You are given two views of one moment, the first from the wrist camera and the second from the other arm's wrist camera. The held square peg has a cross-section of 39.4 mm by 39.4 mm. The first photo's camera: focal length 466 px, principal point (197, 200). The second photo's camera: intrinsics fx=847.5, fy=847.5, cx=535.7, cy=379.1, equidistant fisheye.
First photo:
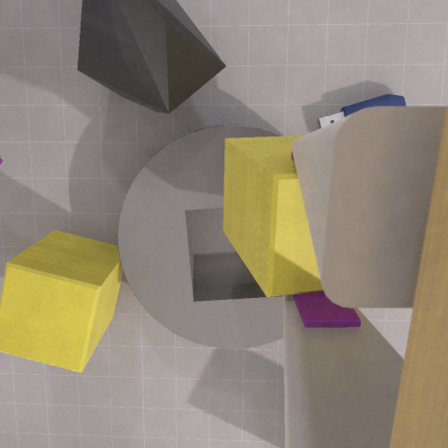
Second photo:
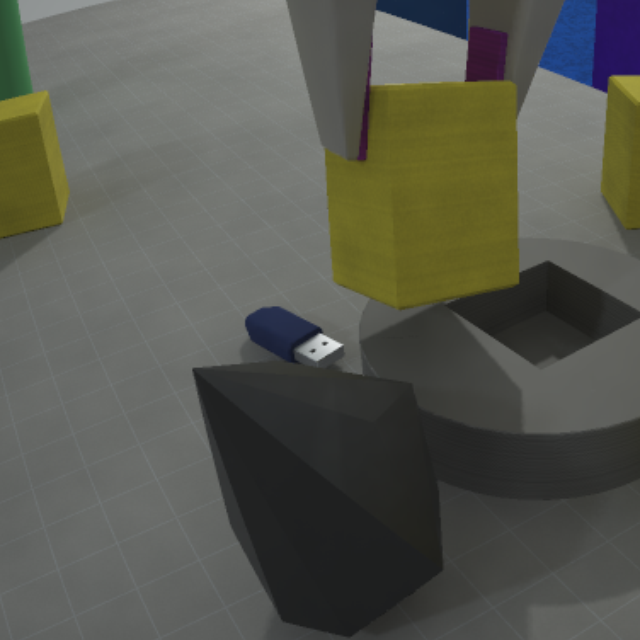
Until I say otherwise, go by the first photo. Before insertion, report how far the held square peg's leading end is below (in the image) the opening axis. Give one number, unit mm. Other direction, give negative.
-35.3
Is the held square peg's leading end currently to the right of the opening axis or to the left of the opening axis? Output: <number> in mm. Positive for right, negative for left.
12.5
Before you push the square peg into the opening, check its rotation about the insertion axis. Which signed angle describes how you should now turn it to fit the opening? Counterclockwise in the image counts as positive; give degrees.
+4.5°
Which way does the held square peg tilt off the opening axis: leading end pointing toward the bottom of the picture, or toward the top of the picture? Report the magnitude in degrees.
8.2 deg up
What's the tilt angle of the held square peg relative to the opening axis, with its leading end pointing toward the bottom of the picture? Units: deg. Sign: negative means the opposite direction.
-8.2
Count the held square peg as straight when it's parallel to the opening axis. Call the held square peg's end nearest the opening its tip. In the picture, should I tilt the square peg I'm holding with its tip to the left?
No
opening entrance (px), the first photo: (236, 253)
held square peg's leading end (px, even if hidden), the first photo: (268, 182)
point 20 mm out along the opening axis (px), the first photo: (238, 267)
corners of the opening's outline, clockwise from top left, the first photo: (184, 210), (282, 203), (287, 296), (193, 301)
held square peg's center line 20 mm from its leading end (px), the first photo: (286, 197)
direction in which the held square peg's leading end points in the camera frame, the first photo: [-0.19, -0.31, 0.93]
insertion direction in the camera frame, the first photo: [0.06, -0.18, 0.98]
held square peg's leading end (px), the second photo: (423, 285)
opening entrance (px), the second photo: (544, 309)
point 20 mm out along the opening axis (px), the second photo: (547, 252)
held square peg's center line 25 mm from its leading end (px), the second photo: (420, 200)
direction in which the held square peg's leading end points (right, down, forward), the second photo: [0.01, 0.94, 0.35]
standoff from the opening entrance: 14.6 mm
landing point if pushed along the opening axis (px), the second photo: (425, 327)
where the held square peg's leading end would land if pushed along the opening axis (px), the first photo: (265, 178)
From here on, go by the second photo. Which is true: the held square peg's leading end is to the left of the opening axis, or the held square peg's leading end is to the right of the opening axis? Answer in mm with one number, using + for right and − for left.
-36.1
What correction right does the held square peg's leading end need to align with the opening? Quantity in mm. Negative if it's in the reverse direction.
36.1
